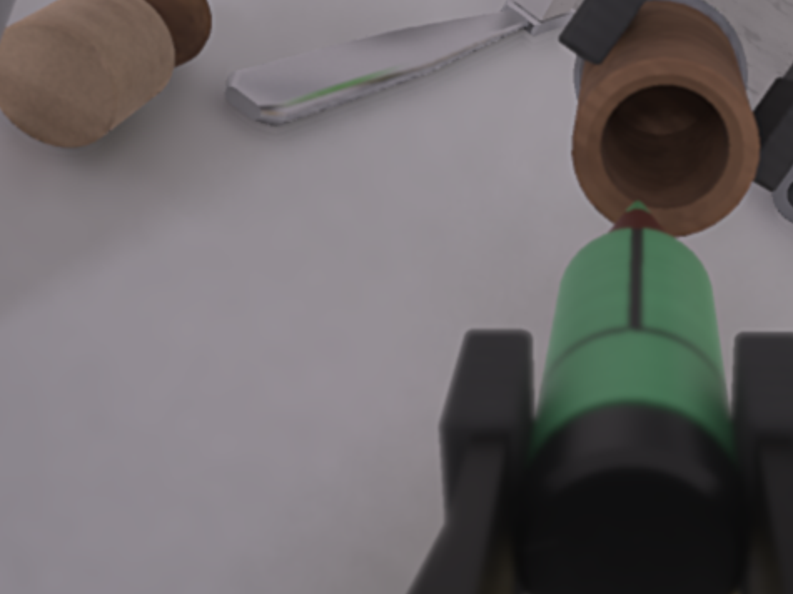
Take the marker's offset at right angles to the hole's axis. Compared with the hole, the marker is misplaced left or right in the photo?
Left
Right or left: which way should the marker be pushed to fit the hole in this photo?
It should be pushed to the right.
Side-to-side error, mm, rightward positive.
-4.0 mm
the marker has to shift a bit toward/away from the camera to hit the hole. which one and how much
toward, 7.8 mm
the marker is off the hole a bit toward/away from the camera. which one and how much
away, 7.8 mm
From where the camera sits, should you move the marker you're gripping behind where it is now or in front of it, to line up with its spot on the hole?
In front
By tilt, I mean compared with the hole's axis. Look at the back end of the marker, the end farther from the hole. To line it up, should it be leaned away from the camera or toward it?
Away
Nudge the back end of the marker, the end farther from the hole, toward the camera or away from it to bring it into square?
Away from it
